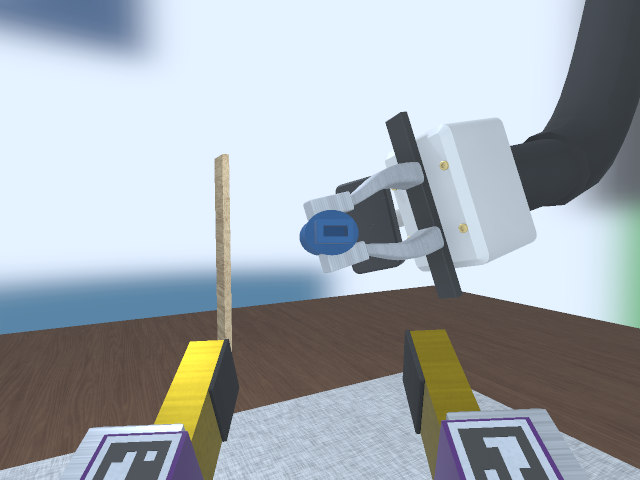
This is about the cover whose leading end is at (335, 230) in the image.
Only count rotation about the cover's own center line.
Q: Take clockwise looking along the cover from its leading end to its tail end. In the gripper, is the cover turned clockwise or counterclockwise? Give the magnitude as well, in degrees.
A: clockwise, 16°
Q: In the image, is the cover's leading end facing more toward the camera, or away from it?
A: toward
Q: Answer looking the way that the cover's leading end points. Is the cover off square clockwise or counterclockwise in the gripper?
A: counterclockwise
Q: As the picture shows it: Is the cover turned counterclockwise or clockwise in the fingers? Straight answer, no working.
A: clockwise
